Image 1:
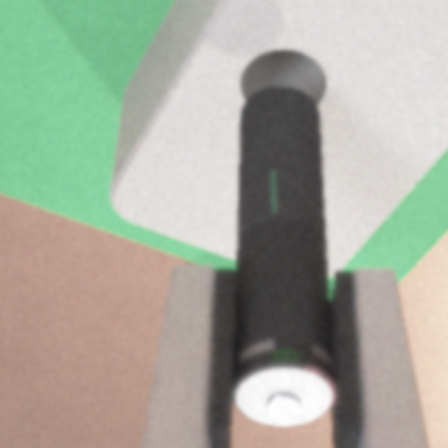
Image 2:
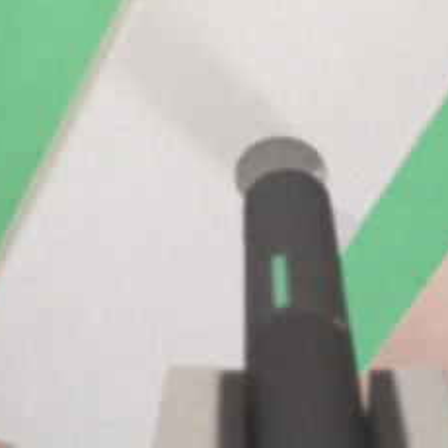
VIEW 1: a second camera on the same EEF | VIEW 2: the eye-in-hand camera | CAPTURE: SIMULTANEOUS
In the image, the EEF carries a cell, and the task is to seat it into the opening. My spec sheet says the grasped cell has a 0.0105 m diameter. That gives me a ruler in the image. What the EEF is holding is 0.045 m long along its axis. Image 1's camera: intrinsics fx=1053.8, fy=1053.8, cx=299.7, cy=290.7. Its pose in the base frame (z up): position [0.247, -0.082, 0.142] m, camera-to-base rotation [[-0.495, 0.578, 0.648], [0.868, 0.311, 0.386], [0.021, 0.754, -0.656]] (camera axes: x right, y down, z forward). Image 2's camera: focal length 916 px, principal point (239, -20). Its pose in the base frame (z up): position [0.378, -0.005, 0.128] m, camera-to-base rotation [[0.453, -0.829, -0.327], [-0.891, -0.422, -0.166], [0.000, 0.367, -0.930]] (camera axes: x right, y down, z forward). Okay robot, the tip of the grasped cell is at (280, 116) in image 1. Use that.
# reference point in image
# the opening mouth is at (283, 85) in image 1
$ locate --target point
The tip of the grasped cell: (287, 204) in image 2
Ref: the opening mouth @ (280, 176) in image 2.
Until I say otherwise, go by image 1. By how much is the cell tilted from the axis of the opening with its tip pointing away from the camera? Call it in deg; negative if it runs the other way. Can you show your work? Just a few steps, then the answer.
If it were straight, the cell would be seen about 40° from end-on
It's seen about 40° from end-on
Its tail end leans 40 - 40 = 0°
Answer: 0
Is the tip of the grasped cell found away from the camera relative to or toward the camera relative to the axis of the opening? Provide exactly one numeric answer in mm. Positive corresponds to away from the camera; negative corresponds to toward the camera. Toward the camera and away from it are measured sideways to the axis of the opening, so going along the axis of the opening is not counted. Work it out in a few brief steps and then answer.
Image 1: tip at (280, 116), opening at (283, 85)
Image 2: tip at (287, 204), opening at (280, 176)
Let g be the gap along the axis, d the offset away from image 1's camera, and s the offset to the right in image 1
s ≈ -0.5 mm
In image 1 it looks 4.0 mm out along the axis: 0.61 g + 0.79 d = 4.0
In image 2 it looks 3.3 mm out along the axis: 0.55 g - 0.83 d - 0.03 s = 3.3
Solving: g = 6.3 mm, d = 0.2 mm
Answer: 0.2
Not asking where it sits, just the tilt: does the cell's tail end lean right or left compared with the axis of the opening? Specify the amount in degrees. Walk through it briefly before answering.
Tip at (280, 116)
30 mm back along its center line: (282, 293)
If it were straight, that would be at (282, 293)
The difference has a component of 0.0 px right
At about 9.13 px/mm, that's 0.0 / 9.13 = 0.0 mm
Its tail end leans asin(0.0 / 30) = 0° that way
Answer: 0 degrees
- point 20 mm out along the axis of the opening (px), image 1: (285, 189)
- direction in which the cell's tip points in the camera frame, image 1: [-0.02, -0.75, 0.66]
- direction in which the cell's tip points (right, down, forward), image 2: [0.00, -0.37, 0.93]
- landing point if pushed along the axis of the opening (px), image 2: (284, 174)
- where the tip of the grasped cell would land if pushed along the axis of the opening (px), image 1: (279, 86)
